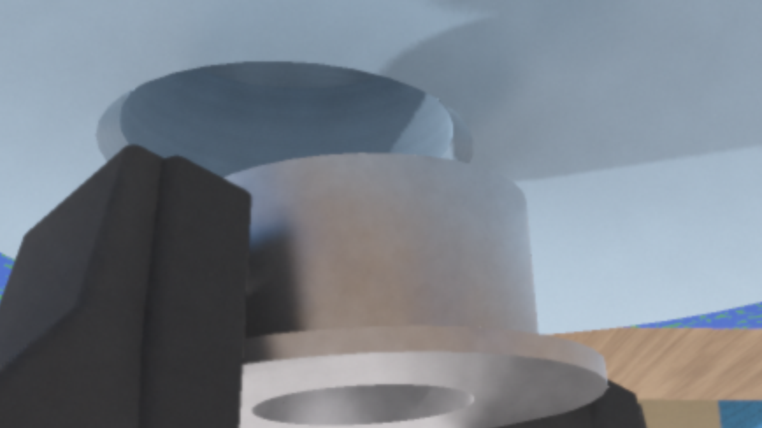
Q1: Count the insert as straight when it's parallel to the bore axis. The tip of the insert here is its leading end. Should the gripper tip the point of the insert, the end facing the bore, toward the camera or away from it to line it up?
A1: Away from it
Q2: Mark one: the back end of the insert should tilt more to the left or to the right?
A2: left
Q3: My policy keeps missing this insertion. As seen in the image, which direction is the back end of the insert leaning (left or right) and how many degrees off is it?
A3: Right, 2.8 degrees
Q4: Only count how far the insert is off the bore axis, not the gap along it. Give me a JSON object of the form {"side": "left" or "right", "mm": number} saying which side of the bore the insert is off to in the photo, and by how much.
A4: {"side": "right", "mm": 6.7}
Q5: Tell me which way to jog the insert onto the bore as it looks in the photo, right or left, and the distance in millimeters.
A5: Left, 6.7 millimeters
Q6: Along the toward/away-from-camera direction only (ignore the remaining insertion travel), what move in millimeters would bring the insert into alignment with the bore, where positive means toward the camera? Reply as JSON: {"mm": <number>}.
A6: {"mm": -3.0}
